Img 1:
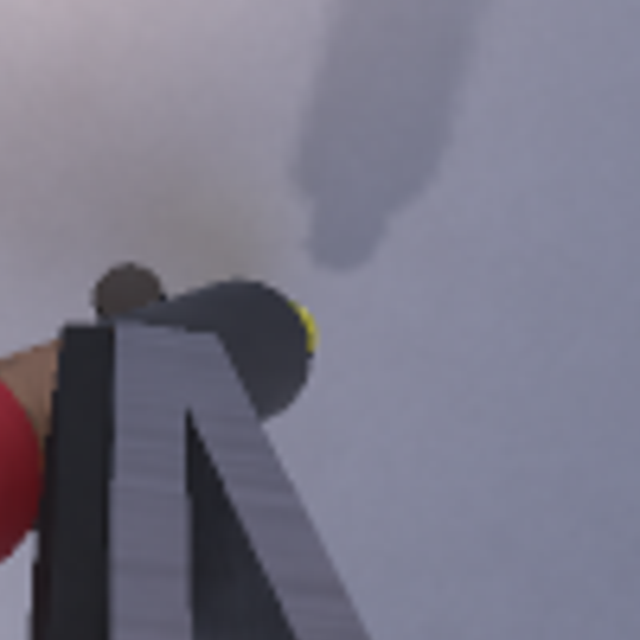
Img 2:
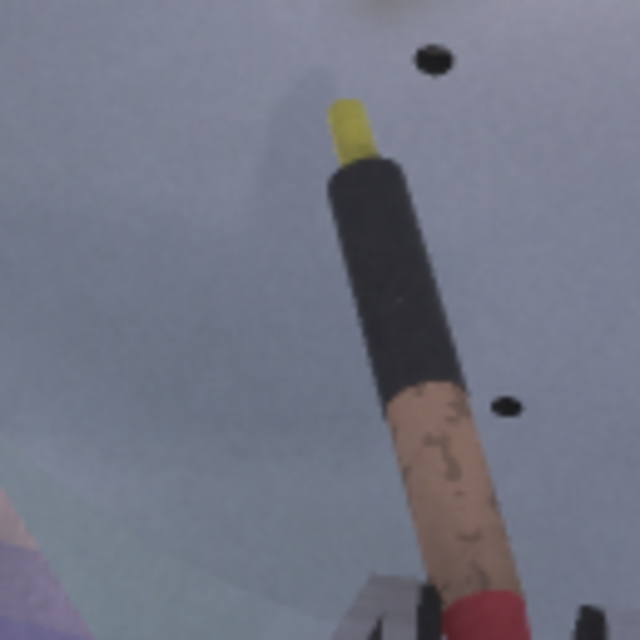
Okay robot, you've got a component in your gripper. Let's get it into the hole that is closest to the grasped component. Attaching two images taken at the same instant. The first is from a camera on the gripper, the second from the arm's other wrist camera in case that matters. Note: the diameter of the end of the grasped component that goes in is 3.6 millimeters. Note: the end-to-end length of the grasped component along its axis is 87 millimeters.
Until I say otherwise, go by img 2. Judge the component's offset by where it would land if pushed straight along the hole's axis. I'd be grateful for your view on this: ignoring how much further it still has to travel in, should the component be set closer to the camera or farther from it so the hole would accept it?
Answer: closer

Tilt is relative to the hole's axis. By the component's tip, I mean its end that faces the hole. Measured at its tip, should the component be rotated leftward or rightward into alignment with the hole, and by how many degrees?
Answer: Rightward, 19°

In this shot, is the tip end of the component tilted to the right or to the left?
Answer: It's tilted to the left.

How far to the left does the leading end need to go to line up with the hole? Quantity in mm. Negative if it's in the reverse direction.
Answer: -7.5

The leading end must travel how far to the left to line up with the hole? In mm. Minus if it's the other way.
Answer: -7.5

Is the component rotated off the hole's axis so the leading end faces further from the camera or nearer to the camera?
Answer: Nearer
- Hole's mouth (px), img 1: (128, 298)
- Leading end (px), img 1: (283, 334)
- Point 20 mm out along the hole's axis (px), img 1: (144, 379)
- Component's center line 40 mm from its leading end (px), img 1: (54, 427)
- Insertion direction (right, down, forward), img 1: [0.10, -0.22, 0.97]
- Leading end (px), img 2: (345, 111)
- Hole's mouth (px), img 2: (434, 60)
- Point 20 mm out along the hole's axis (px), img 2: (415, 204)
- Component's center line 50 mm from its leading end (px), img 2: (475, 588)
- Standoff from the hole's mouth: 8.3 mm
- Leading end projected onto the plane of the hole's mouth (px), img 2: (355, 55)
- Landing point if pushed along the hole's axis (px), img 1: (270, 302)
